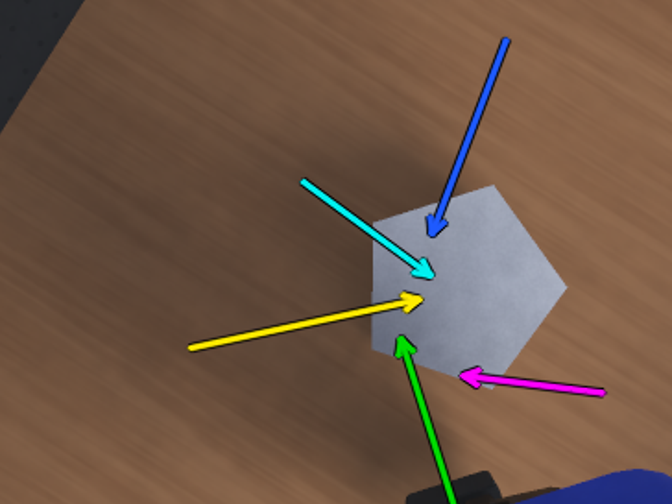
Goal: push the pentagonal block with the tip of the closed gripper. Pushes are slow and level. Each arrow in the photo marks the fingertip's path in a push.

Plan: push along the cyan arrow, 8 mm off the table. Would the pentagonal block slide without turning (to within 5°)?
Yes.
